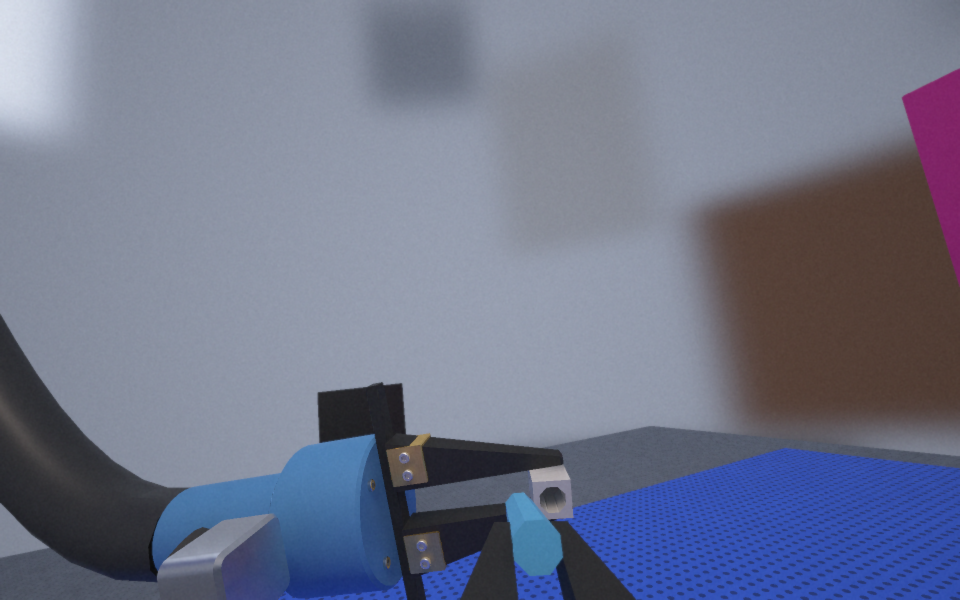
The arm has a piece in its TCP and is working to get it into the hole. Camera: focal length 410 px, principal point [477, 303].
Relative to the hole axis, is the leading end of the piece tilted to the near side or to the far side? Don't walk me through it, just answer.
far side
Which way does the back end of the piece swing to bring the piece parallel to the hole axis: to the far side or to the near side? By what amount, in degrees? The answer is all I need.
far side, 20 degrees
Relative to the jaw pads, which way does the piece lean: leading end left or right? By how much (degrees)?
right, 1 degree
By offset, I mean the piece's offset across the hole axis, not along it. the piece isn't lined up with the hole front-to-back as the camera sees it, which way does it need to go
back, away from the camera
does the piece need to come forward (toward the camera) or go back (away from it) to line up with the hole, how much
back, 6.6 mm
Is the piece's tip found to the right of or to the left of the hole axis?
left
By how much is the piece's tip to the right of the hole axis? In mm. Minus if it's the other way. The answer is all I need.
-13.5
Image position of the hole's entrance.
[552, 499]
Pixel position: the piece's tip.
[519, 507]
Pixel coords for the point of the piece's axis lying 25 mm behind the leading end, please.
[523, 516]
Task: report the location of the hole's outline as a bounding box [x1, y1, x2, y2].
[539, 486, 566, 513]
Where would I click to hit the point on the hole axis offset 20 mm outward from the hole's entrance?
[561, 526]
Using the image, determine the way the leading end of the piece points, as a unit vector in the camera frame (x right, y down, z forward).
[0.04, 0.35, 0.93]
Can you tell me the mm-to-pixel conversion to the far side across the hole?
2.4
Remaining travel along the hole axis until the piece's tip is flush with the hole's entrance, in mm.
13.2 mm
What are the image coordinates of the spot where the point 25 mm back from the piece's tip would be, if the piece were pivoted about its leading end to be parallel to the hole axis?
[525, 546]
